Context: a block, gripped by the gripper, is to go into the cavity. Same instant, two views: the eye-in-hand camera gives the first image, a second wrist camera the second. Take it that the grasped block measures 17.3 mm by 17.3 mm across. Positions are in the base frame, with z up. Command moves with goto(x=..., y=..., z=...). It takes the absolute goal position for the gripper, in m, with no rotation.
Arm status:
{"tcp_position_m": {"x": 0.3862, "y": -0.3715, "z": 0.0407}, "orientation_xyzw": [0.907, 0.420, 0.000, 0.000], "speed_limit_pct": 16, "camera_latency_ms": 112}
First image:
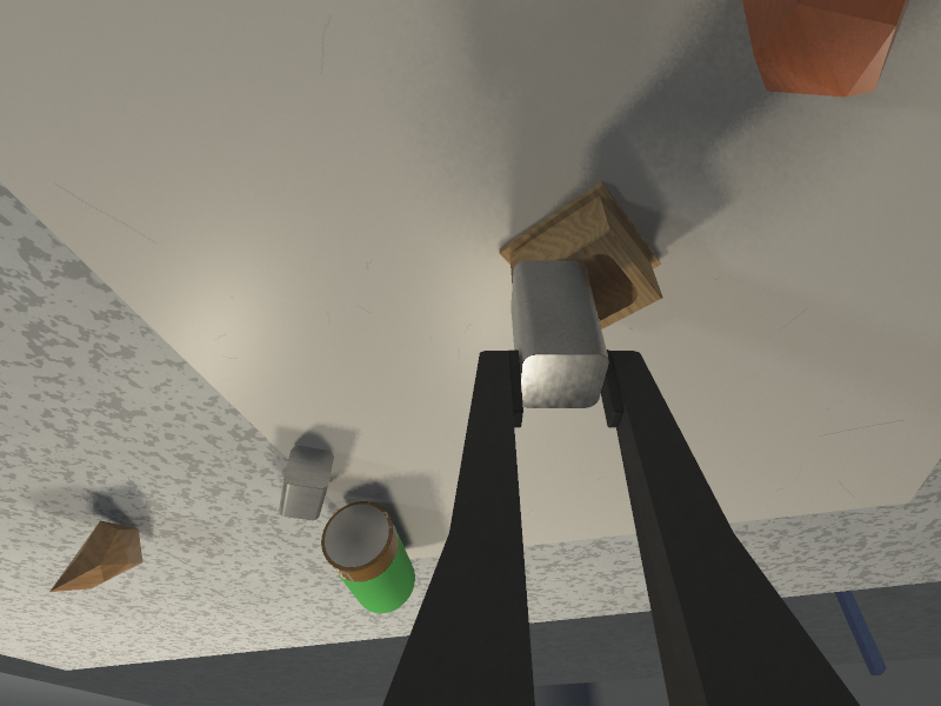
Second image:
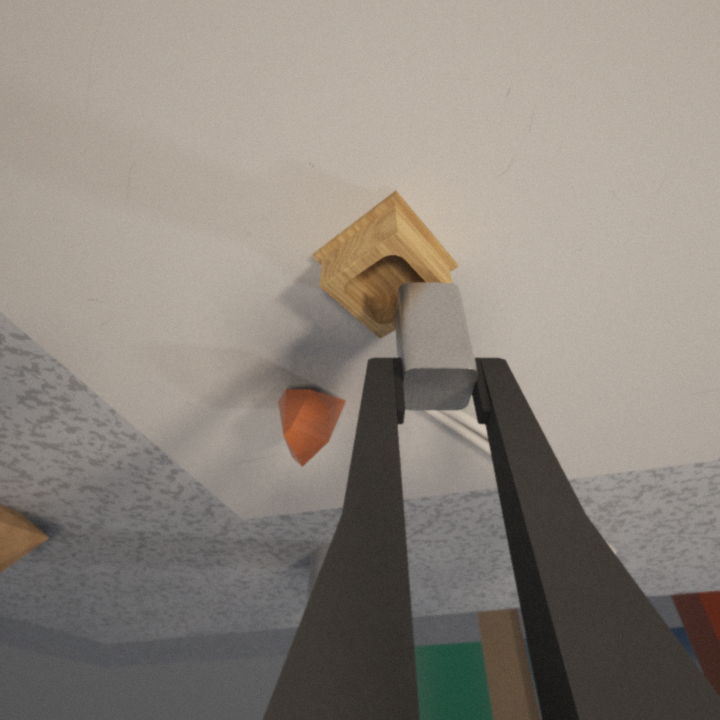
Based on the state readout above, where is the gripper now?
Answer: {"x": 0.3862, "y": -0.3715, "z": 0.0407}
